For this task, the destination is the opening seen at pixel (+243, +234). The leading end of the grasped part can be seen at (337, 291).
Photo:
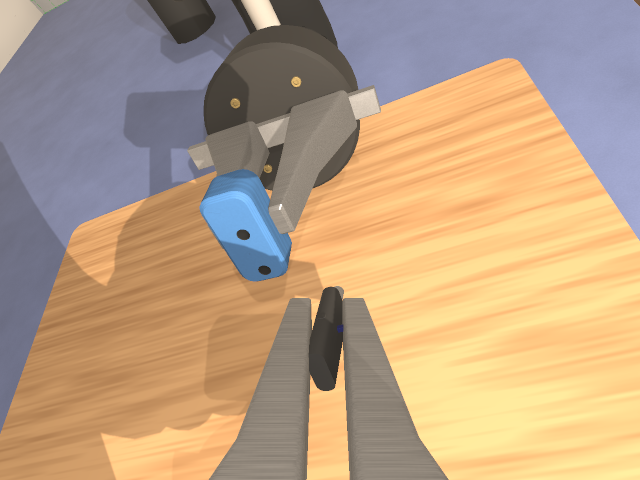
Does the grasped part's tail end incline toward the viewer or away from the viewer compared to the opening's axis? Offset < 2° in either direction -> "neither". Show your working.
If it were straight, the grasped part would be seen about 46° from end-on
It's seen about 35° from end-on
Its tail end leans 46 - 35 = 11° toward the viewer, so its tip points away from the viewer
Answer: toward
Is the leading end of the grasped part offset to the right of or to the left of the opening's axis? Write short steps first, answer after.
Tip at (337, 291), opening at (243, 234)
Gap along the axis ≈ 25.2 mm
Pushed straight in, it lands at (339, 239)
Its miss has a component of 95.7 px to the right
Scale that way ≈ 2.86 px/mm
Offset = 95.7 / 2.86 = 33.5 mm
Answer: right
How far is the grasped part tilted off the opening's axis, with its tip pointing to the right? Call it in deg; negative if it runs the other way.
8
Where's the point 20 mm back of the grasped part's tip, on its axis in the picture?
(328, 333)
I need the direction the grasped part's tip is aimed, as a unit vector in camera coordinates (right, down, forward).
[0.15, -0.47, 0.87]
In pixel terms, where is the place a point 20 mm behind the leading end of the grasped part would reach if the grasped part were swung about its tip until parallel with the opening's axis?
(335, 344)
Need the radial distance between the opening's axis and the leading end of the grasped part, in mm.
33.9
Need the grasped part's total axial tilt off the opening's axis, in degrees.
13
